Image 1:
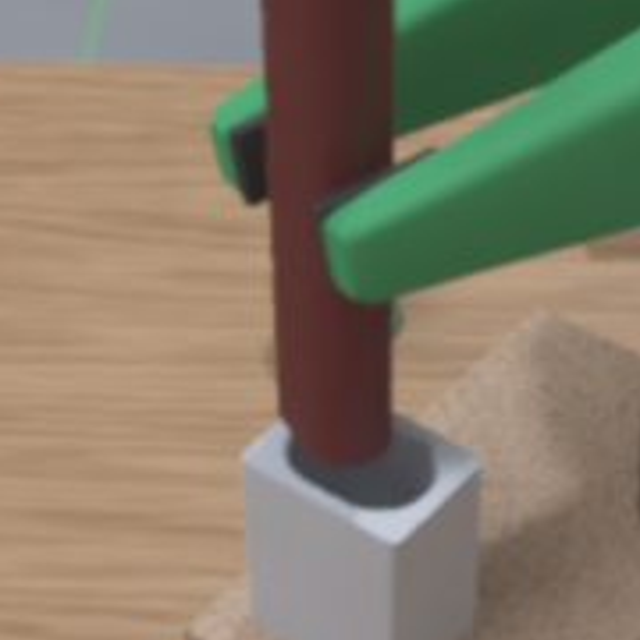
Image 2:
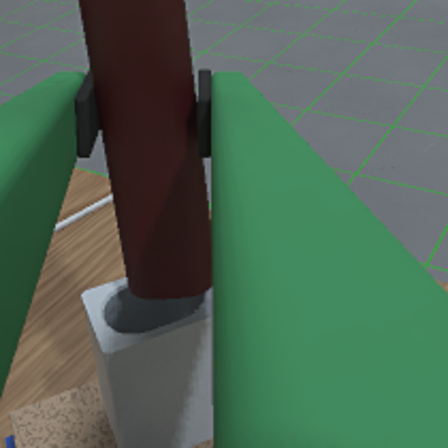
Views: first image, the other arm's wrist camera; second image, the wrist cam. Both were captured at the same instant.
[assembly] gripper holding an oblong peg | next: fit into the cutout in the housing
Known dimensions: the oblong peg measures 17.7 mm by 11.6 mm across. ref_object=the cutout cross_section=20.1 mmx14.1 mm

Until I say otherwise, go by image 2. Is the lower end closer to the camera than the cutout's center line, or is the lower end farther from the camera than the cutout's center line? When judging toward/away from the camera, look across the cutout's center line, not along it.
Farther
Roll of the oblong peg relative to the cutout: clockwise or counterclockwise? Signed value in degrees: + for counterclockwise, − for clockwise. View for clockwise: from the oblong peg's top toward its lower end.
-23
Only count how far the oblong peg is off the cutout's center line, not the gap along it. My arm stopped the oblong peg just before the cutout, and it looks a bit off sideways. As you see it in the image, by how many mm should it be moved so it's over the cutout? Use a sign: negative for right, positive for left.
+4.3 mm
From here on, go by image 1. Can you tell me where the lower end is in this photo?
[334, 421]
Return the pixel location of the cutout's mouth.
[361, 458]
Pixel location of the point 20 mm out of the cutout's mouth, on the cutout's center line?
[360, 339]
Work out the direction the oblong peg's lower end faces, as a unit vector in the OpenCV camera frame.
[0.04, 0.76, 0.64]
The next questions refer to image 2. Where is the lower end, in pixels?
[172, 278]
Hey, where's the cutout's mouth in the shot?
[153, 300]
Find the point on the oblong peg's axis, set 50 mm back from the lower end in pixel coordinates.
[138, 44]
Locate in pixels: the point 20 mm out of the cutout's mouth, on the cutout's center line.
[139, 215]
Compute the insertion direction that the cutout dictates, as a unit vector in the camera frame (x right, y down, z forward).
[0.10, 0.92, 0.38]
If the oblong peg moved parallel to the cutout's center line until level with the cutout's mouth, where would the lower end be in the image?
[174, 294]
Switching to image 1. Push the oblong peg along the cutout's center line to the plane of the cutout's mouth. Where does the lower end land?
[334, 442]
